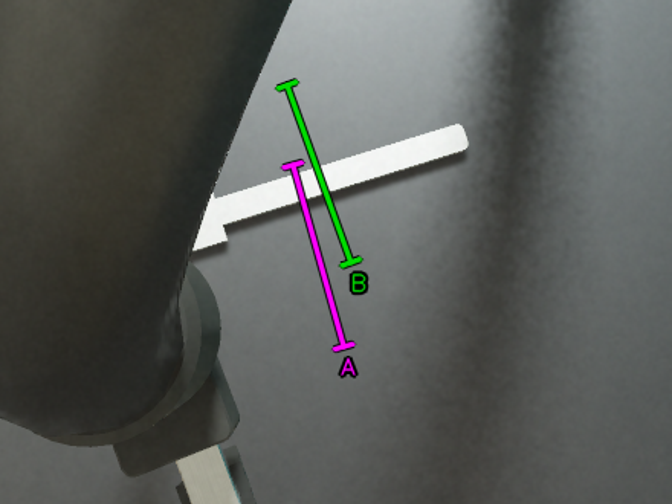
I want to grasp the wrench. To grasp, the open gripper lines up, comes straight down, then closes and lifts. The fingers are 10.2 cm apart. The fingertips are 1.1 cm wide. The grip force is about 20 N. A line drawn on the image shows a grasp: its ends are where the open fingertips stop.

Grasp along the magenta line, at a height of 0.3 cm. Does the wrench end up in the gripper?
Yes.
